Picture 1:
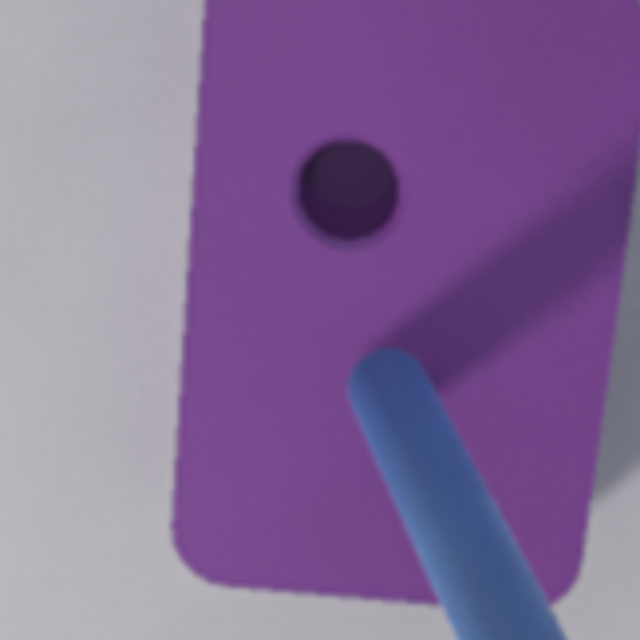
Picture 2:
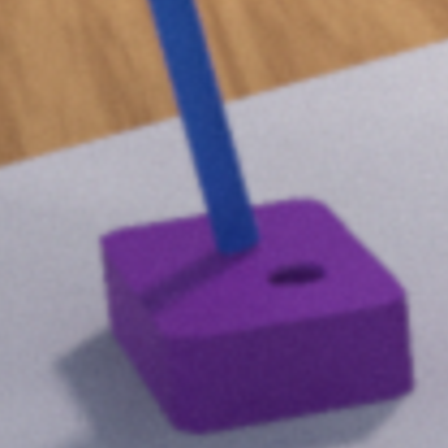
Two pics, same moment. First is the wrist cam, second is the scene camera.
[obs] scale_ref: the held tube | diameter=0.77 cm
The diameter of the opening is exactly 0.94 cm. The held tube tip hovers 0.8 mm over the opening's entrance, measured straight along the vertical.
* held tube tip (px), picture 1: (387, 386)
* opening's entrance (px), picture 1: (348, 192)
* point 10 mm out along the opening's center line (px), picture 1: (349, 220)
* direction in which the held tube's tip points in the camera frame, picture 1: [-0.24, -0.48, 0.85]
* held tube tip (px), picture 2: (238, 244)
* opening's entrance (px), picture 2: (295, 274)
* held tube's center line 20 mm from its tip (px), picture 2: (208, 134)
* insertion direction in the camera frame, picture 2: [0.11, 0.95, 0.31]
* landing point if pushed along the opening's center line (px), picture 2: (239, 248)
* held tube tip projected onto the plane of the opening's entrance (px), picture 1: (387, 384)

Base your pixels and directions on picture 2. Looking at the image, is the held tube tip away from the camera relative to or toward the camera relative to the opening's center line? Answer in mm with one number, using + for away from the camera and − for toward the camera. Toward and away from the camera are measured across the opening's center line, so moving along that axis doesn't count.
16.3

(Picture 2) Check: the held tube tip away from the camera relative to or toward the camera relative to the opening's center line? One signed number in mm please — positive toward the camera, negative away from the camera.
-16.3

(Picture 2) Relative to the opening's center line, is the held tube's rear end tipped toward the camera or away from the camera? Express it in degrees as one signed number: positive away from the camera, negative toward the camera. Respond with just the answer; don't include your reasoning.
-0.7

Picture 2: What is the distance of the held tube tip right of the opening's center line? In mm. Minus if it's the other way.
-8.9

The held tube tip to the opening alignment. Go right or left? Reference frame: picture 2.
right

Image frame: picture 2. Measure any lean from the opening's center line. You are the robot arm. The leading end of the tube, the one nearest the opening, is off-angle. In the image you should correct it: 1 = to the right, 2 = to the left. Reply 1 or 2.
2

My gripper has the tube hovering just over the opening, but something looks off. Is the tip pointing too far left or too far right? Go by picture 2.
Too far right.

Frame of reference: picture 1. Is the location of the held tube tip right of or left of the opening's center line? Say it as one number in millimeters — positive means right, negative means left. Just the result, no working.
2.9
